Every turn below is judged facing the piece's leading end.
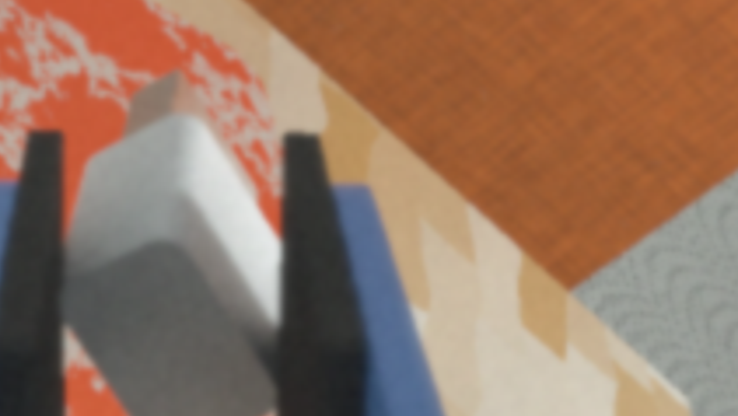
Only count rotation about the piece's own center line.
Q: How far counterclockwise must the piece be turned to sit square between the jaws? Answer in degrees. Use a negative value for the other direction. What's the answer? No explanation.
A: 31.6
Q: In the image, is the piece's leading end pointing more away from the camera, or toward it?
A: Away
